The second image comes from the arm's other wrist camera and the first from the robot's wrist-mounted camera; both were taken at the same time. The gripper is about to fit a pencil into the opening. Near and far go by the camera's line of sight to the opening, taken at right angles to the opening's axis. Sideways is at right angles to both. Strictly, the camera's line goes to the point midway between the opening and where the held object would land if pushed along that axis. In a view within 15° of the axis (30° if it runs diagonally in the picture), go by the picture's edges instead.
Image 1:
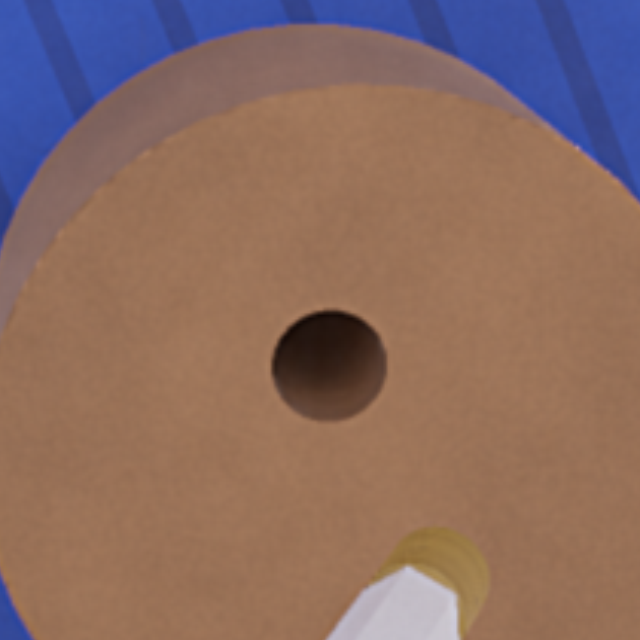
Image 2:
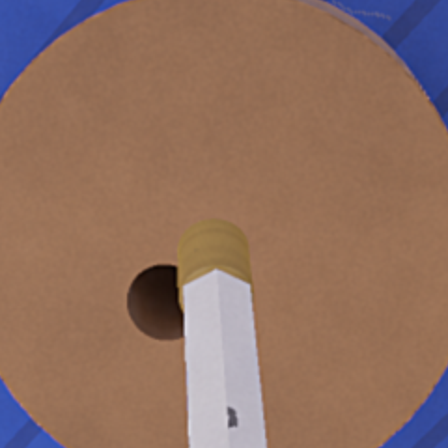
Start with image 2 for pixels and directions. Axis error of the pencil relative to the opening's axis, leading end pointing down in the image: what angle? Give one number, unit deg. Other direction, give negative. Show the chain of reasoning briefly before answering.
Leading end at x=213, y=245
30 mm back along its center line: x=222, y=384
If it were straight, that would be at x=189, y=297
The difference has a component of 91.4 px down in the image
At about 8.65 px/mm, that's 91.4 / 8.65 = 10.6 mm
Its rear end leans asin(10.6 / 30) = 21° that way, so its leading end points up in the image
Answer: -21
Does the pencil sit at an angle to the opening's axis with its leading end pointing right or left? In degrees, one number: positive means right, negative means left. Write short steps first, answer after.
Leading end at x=213, y=245
30 mm back along its center line: x=222, y=384
If it were straight, that would be at x=189, y=297
The difference has a component of 30.4 px right
At about 8.87 px/mm, that's 30.4 / 8.87 = 3.4 mm
Its rear end leans asin(3.4 / 30) = 7° that way, so its leading end points left
Answer: -7
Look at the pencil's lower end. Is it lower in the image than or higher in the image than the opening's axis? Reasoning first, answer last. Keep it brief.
Leading end at x=213, y=245, opening at x=165, y=302
Gap along the axis ≈ 21.4 mm
Pushed straight in, it lands at x=225, y=218
Its miss has a component of 85.4 px up in the image
Scale that way ≈ 6.77 px/mm
Offset = 85.4 / 6.77 = 12.6 mm
Answer: higher
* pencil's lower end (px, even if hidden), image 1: x=441, y=572
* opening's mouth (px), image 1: x=329, y=366
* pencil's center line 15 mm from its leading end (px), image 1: x=405, y=626
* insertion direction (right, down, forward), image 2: [0.07, -0.33, 0.94]
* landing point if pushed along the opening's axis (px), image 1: x=403, y=494
